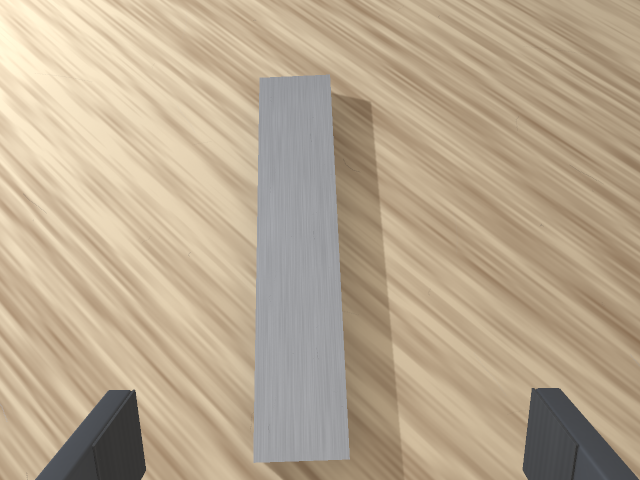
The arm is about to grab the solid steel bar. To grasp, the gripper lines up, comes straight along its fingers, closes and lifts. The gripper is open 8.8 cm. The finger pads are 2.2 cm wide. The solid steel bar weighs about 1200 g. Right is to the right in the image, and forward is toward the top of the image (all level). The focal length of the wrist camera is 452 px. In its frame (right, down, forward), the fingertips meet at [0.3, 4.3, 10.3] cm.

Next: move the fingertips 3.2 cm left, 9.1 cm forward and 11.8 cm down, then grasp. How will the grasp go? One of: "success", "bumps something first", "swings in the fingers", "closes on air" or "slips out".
success

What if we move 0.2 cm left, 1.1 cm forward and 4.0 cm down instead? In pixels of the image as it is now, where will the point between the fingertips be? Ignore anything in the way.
[324, 387]

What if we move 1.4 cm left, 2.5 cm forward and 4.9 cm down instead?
[290, 345]

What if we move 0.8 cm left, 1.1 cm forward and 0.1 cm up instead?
[297, 379]

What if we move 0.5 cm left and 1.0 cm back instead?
[308, 477]

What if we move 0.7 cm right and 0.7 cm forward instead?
[359, 398]

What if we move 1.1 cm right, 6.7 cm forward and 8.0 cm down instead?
[356, 258]

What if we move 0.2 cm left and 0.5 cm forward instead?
[322, 408]
